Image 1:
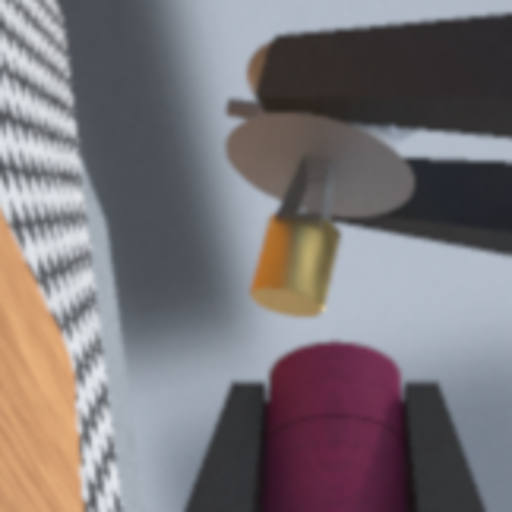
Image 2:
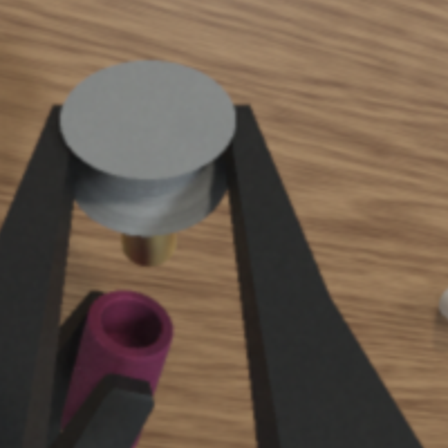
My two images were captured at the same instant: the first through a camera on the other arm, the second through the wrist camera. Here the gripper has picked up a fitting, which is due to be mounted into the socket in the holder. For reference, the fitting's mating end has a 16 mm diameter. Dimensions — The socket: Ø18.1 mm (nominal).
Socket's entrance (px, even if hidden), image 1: (335, 377)
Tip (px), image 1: (286, 303)
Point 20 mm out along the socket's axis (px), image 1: (335, 295)
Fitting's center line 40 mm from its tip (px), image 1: (326, 140)
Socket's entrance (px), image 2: (131, 321)
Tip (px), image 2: (148, 244)
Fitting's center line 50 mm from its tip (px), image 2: (148, 119)
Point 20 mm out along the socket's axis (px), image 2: (147, 268)
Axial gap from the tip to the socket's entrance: 19.9 mm
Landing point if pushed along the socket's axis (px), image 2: (134, 295)
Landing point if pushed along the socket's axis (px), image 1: (283, 384)

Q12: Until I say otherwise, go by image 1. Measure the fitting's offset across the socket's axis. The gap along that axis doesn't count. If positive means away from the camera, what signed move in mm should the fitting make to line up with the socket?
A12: -2.9 mm

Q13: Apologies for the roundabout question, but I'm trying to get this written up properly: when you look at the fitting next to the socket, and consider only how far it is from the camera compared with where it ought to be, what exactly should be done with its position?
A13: Move it closer to the camera

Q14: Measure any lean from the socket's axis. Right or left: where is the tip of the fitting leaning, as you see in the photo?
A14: left

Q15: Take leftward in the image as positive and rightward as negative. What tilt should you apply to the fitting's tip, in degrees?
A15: -11°

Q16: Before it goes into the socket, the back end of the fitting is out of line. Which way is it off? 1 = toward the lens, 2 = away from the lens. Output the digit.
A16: 1

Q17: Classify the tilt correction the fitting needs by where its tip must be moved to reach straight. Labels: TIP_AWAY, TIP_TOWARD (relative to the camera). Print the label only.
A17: TIP_TOWARD

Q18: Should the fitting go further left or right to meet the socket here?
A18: right

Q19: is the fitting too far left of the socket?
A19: yes
